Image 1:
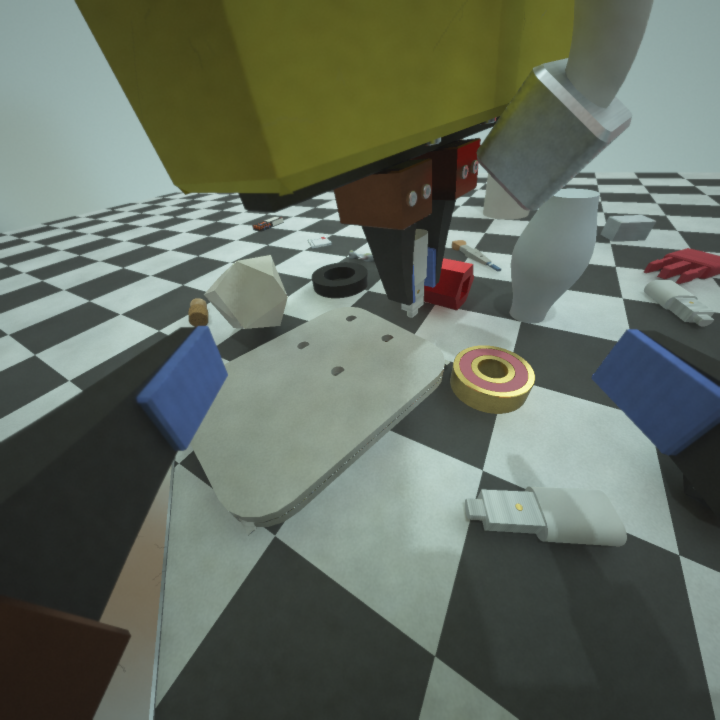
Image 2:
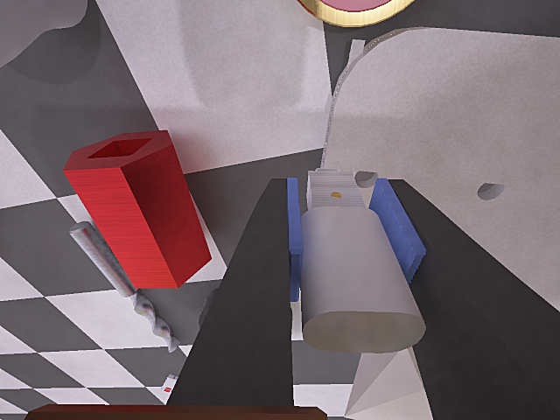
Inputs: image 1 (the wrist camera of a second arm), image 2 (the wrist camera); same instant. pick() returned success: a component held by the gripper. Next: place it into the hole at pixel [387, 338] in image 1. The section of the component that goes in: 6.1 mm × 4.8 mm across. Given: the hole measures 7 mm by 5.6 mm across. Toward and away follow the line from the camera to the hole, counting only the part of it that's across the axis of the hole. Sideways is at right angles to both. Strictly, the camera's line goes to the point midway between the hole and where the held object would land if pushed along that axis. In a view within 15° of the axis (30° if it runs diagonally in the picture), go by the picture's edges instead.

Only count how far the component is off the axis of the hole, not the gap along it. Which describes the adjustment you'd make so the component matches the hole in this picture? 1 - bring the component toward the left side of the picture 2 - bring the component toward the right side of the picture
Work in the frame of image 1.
1
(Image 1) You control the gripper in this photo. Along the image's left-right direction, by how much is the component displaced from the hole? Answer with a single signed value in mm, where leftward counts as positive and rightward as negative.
-13 mm
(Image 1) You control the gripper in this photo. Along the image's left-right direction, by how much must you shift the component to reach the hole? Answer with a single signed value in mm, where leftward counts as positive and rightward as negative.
+13 mm
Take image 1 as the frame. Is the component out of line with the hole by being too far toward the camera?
No
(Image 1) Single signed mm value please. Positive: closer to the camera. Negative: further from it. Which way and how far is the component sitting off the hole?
-7
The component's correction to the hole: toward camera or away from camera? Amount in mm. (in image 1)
Toward camera, 7 mm.
